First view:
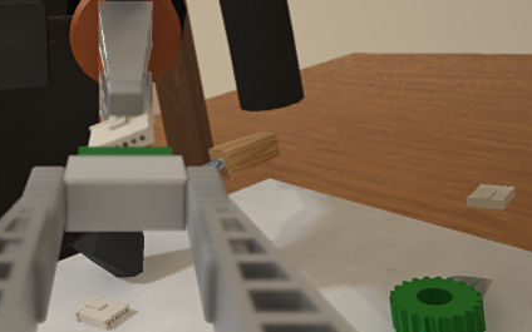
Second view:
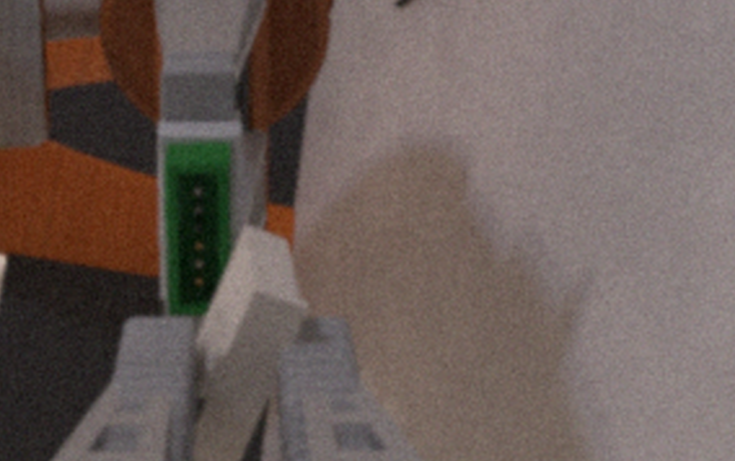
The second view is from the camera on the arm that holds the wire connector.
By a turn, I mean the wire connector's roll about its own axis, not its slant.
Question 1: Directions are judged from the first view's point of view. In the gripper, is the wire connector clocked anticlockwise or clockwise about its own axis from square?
Anticlockwise
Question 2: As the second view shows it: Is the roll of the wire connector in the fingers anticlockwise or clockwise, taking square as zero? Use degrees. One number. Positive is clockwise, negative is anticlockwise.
+22.3
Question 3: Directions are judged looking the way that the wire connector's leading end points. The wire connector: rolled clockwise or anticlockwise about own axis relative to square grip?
Clockwise
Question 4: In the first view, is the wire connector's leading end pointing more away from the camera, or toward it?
Toward
